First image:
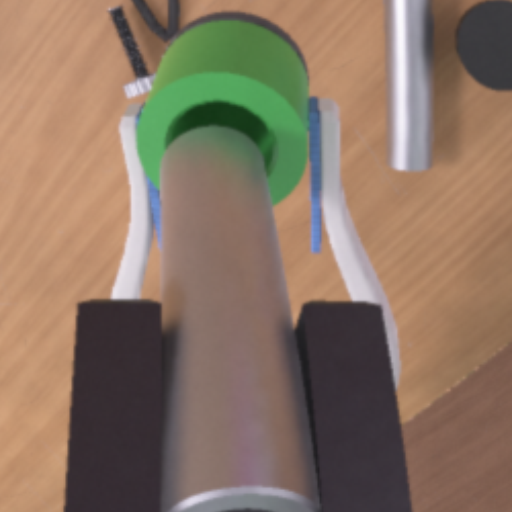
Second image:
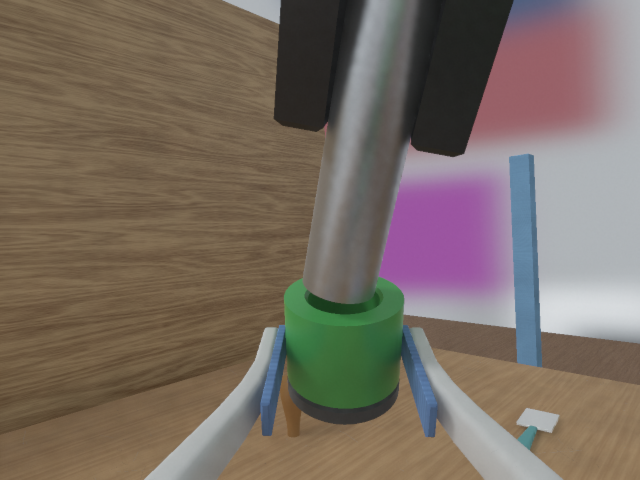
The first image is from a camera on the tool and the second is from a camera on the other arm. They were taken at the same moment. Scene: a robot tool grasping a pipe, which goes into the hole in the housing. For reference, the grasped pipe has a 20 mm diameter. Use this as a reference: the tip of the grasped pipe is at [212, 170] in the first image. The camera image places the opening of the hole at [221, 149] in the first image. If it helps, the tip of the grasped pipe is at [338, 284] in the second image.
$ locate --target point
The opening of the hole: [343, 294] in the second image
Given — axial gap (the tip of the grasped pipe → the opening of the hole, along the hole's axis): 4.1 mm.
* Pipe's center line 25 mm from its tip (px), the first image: [220, 256]
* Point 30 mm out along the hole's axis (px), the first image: [201, 248]
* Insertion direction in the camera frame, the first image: [0.20, -0.74, 0.64]
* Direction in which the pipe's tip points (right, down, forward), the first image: [0.03, -0.75, 0.66]
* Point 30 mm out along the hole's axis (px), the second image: [344, 190]
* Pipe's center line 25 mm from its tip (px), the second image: [355, 197]
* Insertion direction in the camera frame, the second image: [0.01, 0.94, 0.33]
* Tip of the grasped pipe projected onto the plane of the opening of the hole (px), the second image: [338, 298]
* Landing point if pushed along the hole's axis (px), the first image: [214, 158]
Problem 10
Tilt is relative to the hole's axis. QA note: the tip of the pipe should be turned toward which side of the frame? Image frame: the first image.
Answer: Right
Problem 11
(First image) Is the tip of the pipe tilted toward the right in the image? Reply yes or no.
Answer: no
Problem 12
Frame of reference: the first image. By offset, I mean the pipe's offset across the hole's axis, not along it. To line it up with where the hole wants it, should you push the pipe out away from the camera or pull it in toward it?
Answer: Pull in
